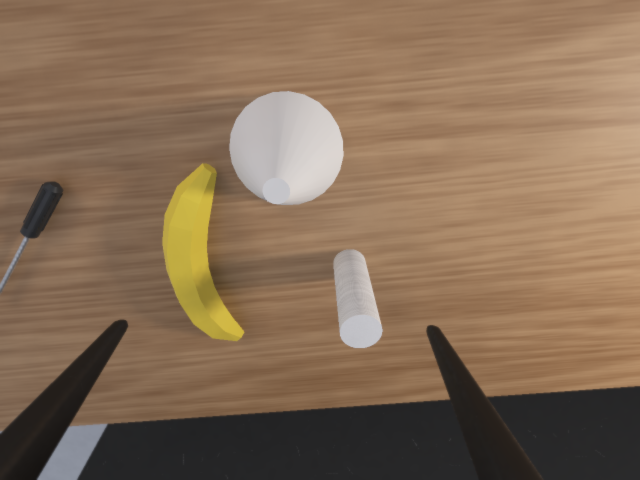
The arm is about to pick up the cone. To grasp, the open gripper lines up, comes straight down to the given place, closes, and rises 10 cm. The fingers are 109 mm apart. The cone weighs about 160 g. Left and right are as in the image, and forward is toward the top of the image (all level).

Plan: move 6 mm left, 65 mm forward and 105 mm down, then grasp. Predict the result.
The fingers miss it, and close on air.

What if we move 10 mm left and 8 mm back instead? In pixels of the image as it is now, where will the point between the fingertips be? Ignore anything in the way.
[253, 343]

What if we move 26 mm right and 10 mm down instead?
[347, 308]
